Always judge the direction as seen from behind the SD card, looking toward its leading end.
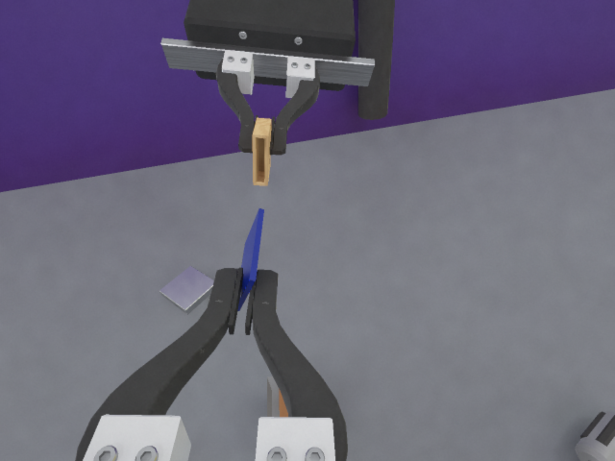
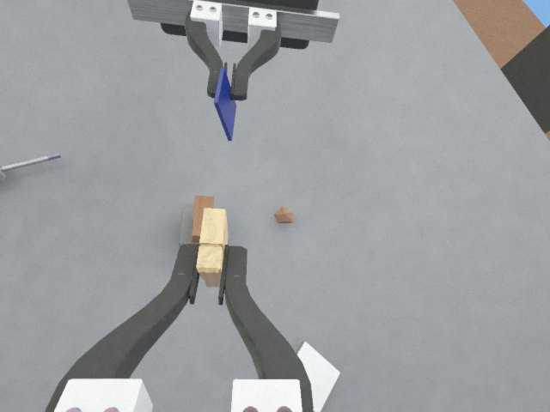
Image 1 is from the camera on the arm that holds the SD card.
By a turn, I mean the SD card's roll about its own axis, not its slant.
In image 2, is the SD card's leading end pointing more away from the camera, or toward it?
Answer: toward

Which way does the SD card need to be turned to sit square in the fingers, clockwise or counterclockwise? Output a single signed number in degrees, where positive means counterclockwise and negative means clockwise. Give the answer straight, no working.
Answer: +16

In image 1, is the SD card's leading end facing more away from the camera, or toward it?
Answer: away

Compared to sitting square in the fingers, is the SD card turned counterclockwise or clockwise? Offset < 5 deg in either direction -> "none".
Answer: clockwise
